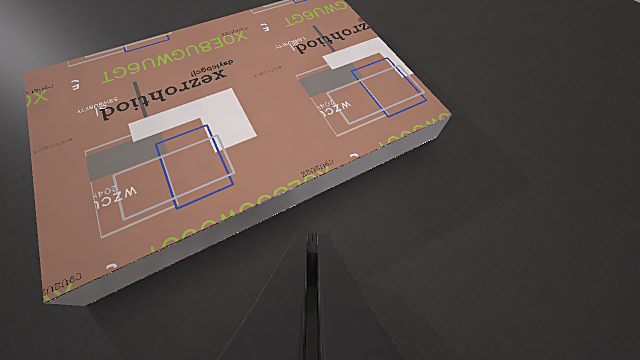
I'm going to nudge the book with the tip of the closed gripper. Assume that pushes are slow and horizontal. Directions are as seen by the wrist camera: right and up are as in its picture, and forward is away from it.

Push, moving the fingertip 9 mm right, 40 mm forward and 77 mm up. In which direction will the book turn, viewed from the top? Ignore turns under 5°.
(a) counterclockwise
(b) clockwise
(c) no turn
a

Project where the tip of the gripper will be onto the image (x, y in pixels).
(327, 108)

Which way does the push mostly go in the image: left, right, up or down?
up

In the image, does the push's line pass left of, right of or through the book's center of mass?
Right of it

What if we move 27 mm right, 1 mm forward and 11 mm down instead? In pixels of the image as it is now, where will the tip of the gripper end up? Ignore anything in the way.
(369, 271)
